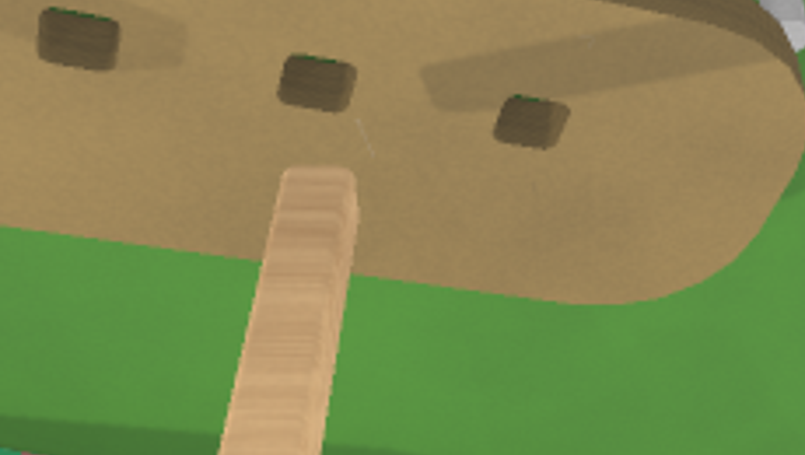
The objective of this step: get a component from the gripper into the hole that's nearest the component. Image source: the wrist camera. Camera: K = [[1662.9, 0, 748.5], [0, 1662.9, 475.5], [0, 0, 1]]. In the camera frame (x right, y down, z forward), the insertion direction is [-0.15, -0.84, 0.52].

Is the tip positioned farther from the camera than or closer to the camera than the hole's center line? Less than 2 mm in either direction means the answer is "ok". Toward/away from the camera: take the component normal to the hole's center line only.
ok

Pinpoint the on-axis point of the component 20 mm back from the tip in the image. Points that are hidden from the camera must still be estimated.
x=298, y=314

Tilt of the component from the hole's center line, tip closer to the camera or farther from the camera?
farther

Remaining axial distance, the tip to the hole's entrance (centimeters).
1.56 cm

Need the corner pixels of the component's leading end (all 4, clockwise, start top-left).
x=287, y=168, x=349, y=168, x=355, y=219, x=294, y=219

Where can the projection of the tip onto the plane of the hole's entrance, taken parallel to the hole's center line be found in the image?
x=319, y=83

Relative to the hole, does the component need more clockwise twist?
Yes.

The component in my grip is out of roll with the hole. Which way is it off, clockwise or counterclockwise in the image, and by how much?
Counterclockwise, by 18°.

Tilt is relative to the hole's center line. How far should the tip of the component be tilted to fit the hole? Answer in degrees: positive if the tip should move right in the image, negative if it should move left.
-7°

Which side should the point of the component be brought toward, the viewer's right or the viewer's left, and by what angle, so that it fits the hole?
The viewer's left, 7°

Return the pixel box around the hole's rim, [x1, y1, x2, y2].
[274, 51, 360, 115]

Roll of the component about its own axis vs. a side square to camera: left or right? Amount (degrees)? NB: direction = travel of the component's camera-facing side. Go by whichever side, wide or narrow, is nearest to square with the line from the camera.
15° left

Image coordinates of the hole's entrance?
x=317, y=84

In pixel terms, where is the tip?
x=321, y=194
